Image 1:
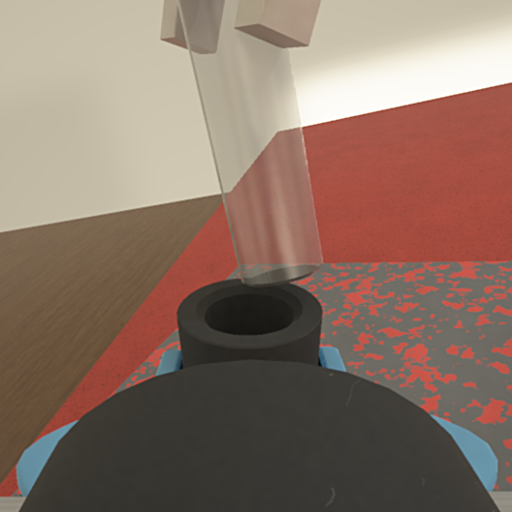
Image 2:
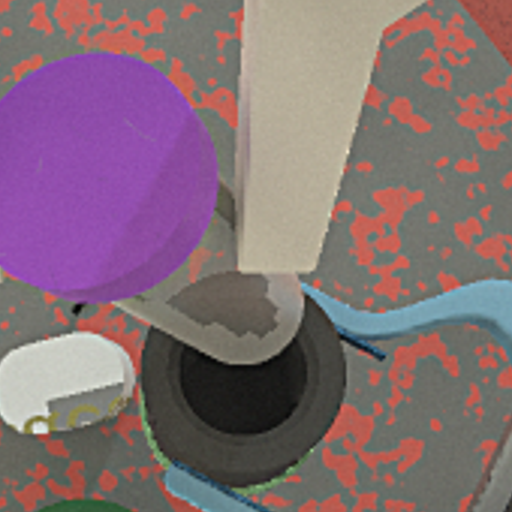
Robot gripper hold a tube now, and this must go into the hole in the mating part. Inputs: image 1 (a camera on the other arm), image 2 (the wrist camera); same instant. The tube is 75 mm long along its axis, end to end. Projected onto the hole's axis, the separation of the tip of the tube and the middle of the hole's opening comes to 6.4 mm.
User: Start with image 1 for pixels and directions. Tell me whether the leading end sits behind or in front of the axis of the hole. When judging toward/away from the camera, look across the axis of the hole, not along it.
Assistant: behind
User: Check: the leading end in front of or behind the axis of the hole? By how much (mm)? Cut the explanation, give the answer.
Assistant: 6 mm behind
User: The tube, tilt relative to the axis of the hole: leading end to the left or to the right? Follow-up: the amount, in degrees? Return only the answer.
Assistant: 12° right
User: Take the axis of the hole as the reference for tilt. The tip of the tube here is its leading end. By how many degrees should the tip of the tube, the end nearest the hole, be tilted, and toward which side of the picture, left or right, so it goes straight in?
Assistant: 12° to the left
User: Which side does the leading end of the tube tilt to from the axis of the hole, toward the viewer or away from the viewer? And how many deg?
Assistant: 12° toward
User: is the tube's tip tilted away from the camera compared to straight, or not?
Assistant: no
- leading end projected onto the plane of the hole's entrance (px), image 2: [242, 314]
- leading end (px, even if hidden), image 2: [244, 305]
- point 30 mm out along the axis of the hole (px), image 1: [247, 186]
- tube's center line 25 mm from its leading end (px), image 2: [207, 274]
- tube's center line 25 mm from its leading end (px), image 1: [262, 173]
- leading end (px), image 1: [282, 275]
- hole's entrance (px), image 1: [249, 307]
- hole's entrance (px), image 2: [244, 369]
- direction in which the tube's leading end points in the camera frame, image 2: [0.28, 0.04, 0.96]
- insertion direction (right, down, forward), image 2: [0.00, 0.11, 0.99]
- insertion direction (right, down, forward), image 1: [0.03, 0.83, 0.56]
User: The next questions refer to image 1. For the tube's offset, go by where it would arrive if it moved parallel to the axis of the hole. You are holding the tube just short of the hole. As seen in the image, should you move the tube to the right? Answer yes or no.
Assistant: No
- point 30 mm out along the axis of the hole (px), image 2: [257, 329]
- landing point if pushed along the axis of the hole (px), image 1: [281, 297]
